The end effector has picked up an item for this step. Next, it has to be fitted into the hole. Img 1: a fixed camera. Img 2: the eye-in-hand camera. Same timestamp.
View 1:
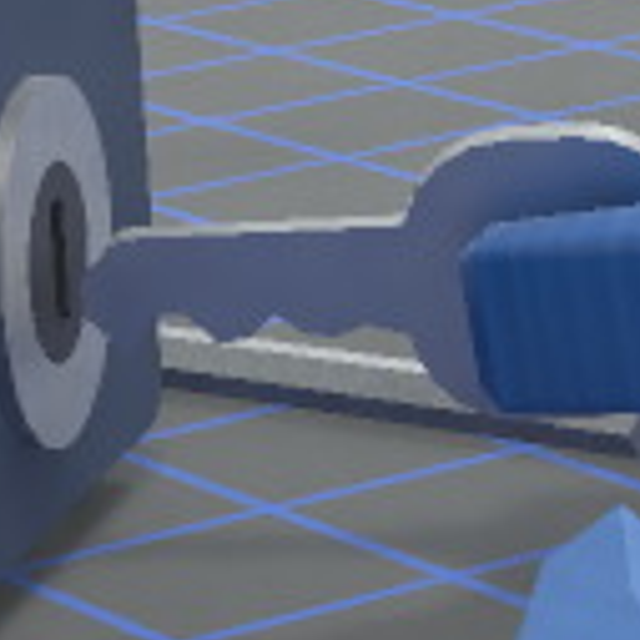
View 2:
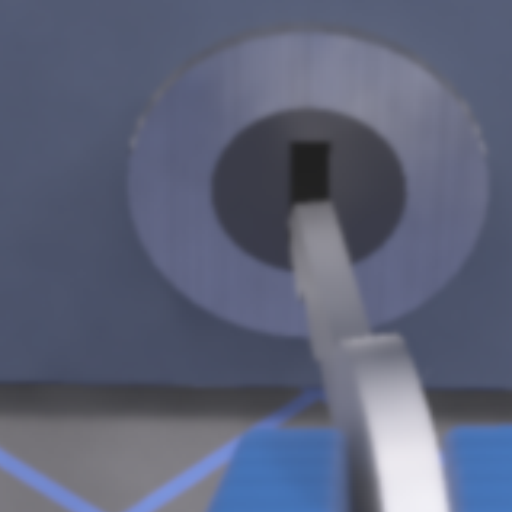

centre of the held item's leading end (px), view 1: (84,293)
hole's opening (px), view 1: (58,261)
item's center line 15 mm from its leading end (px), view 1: (291,284)
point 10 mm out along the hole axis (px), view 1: (192,262)
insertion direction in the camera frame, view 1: [-0.95, 0.02, 0.31]
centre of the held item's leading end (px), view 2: (308,231)
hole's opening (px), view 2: (309,192)
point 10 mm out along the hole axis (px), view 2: (309,268)
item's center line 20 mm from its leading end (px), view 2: (353,389)
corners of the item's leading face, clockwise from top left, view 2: (289,218), (325,215), (325,244), (291,248)
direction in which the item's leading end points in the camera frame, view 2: [-0.23, -0.60, 0.77]
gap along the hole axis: 1.8 mm
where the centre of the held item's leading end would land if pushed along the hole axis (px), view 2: (308,218)
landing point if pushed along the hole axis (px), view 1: (60,293)
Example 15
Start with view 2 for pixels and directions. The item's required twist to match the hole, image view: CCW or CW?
CW
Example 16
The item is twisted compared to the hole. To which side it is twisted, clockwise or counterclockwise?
Counterclockwise
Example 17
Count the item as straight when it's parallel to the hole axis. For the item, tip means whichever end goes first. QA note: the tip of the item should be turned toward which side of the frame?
Right
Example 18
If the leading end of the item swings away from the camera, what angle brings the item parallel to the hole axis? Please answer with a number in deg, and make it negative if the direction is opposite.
-1
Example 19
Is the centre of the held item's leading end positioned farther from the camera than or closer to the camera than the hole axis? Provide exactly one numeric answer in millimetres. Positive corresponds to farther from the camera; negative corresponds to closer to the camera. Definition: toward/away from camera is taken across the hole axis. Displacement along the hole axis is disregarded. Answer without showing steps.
2.3
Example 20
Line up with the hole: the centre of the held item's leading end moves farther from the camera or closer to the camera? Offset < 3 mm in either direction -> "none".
none
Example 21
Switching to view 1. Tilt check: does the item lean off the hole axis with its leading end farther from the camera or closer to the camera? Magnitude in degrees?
8° closer
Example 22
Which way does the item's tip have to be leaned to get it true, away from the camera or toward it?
Away
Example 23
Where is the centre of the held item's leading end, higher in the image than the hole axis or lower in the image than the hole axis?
lower
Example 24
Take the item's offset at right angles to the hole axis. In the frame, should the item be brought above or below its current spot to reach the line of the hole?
Above
